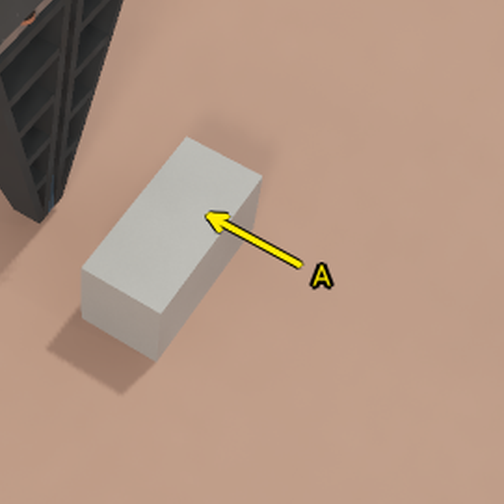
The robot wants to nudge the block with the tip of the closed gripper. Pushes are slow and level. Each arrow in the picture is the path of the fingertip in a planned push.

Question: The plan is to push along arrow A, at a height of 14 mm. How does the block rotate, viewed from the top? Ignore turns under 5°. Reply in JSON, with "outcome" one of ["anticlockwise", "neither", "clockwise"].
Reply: {"outcome": "anticlockwise"}

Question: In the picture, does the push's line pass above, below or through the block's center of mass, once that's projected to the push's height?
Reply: Above it

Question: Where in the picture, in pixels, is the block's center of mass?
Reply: (171, 247)

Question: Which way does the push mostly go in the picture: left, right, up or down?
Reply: left
